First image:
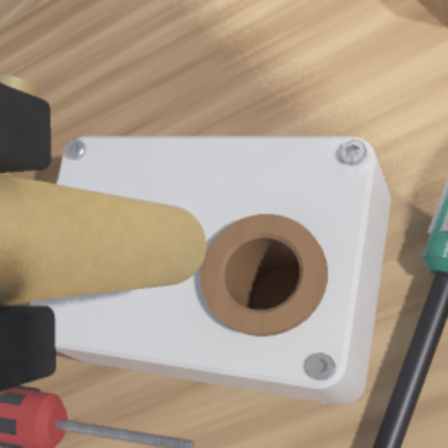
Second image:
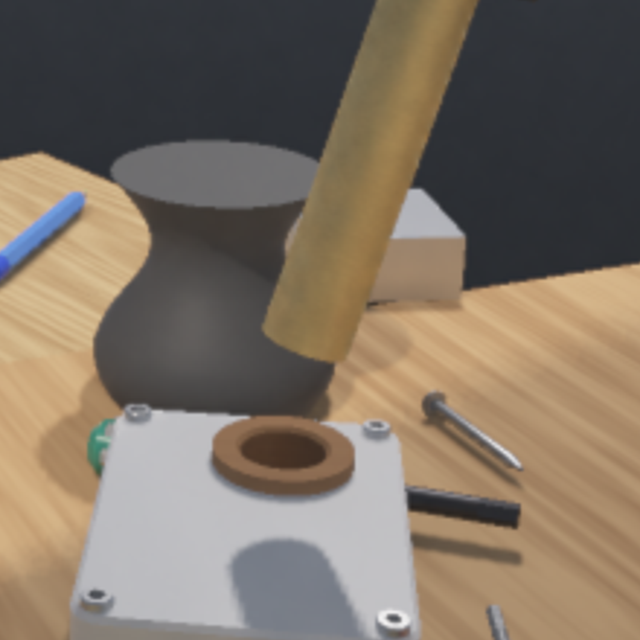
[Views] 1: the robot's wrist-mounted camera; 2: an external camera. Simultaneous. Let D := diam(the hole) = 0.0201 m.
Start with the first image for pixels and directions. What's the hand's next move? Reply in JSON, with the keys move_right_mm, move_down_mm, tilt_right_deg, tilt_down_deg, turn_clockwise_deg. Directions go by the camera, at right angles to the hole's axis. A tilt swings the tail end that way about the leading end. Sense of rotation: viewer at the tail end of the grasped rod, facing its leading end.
{"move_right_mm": 14.2, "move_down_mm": 0.1, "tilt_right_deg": -1, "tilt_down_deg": -17, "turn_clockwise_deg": 0}
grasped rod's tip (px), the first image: (166, 245)
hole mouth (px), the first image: (260, 272)
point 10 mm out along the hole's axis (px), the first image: (250, 262)
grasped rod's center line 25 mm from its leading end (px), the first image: (131, 244)
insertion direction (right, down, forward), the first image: [0.49, 0.28, 0.83]
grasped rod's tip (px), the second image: (304, 341)
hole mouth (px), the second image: (283, 447)
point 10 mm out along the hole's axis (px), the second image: (285, 407)
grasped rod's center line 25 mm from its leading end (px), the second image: (342, 237)
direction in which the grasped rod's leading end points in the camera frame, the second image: [-0.29, 0.93, 0.23]
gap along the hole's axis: 32.6 mm
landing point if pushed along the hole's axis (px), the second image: (297, 476)
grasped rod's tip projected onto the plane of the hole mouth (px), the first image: (208, 280)
